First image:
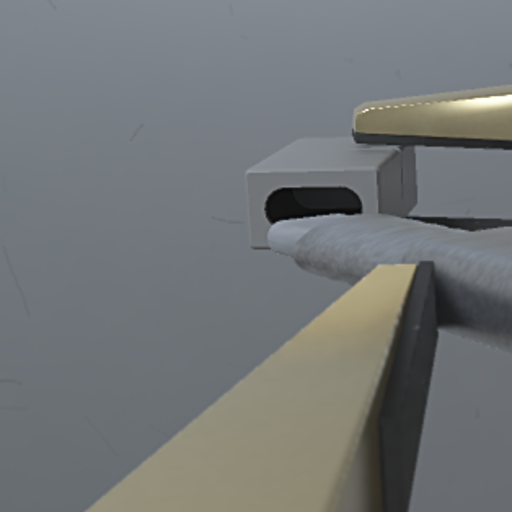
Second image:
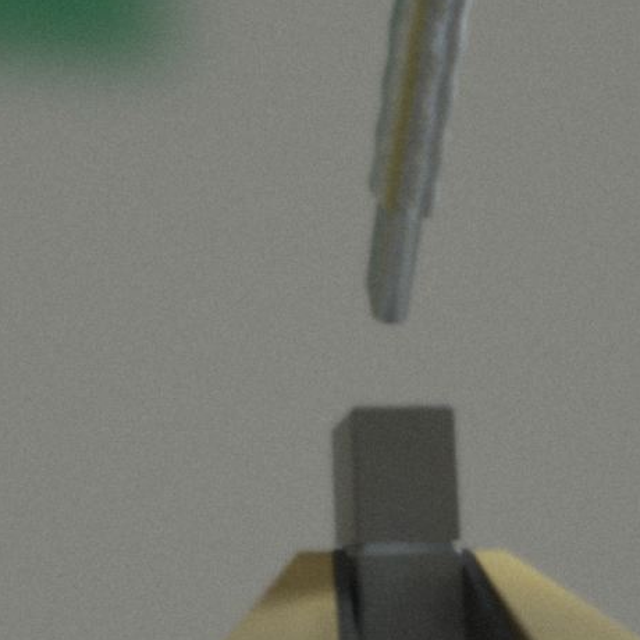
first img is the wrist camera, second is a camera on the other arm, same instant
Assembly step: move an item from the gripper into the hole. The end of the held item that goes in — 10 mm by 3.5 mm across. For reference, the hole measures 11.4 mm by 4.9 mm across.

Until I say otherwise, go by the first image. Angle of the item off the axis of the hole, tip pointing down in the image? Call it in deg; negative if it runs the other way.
5
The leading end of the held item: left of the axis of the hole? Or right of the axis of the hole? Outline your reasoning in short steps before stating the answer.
Tip at [308, 232], hole at [313, 208]
Gap along the axis ≈ 11.0 mm
Pushed straight in, it lands at [333, 210]
Its miss has a component of 19.7 px right
Scale that way ≈ 8.38 px/mm
Offset = 19.7 / 8.38 = 2.4 mm
Answer: Right
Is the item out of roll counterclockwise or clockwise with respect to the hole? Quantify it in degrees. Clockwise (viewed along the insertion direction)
Clockwise, 1°
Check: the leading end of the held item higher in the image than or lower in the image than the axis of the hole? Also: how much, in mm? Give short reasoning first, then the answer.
Tip at [308, 232], hole at [313, 208]
Gap along the axis ≈ 11.0 mm
Pushed straight in, it lands at [333, 210]
Its miss has a component of 1.4 px down in the image
Scale that way ≈ 8.36 px/mm
Offset = 1.4 / 8.36 = 0.2 mm
Answer: Lower, 0.2 mm
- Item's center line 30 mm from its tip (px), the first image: [454, 270]
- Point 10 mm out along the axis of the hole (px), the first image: [290, 228]
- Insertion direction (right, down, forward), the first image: [0.08, -0.13, 0.99]
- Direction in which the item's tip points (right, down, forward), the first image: [-0.58, -0.02, 0.81]
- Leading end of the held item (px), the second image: [385, 301]
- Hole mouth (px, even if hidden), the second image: [388, 416]
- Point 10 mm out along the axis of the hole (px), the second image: [384, 317]
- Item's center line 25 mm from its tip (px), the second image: [424, 40]
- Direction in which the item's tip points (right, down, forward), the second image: [-0.10, 0.85, 0.52]
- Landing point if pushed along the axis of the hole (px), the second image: [390, 413]
